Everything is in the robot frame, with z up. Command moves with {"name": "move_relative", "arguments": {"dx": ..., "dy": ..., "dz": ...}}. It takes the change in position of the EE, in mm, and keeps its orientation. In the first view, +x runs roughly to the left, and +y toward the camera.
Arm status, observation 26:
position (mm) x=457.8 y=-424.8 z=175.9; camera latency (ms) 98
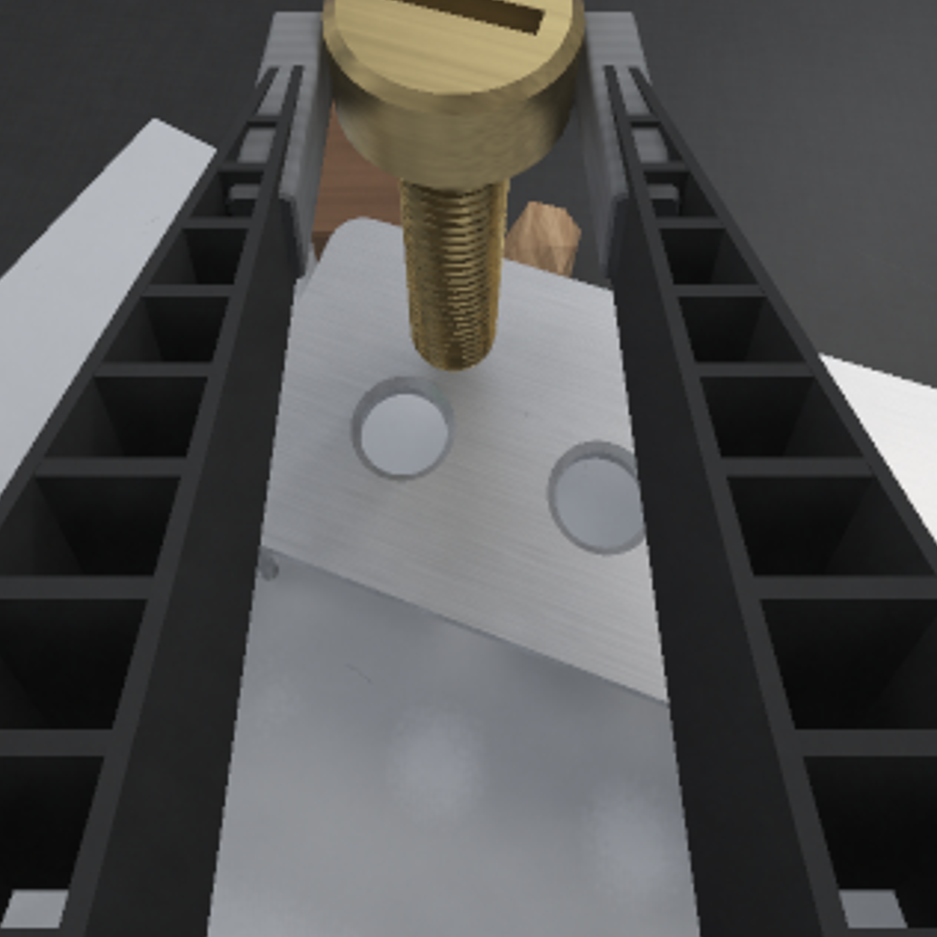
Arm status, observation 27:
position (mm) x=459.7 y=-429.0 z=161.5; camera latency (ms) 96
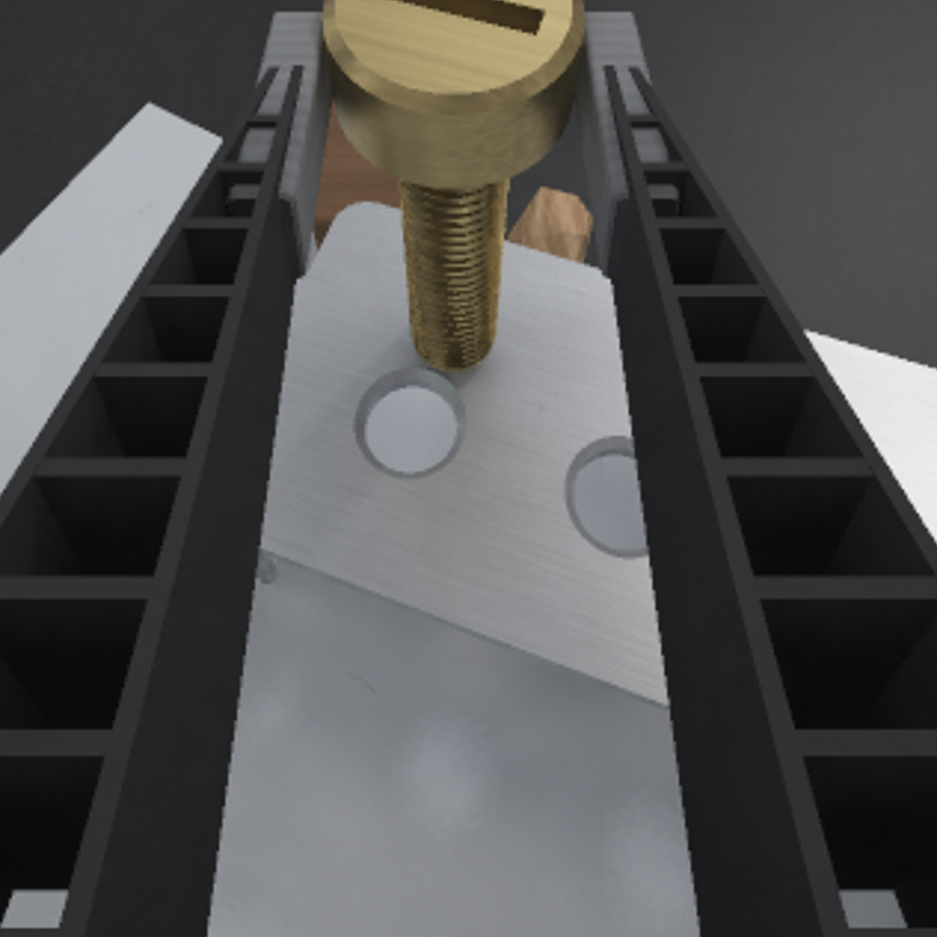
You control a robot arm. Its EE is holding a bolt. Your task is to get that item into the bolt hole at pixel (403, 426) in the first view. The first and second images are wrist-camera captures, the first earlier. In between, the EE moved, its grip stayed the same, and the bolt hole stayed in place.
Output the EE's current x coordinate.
459.7
